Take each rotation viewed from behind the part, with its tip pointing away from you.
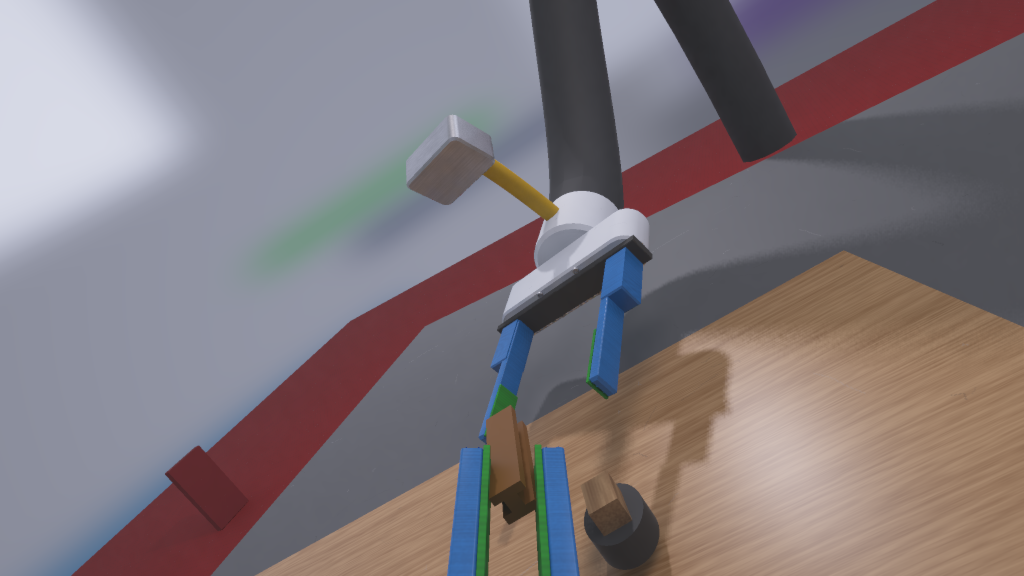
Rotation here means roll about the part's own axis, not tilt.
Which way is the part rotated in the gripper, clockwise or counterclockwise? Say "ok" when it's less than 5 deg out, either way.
Counterclockwise
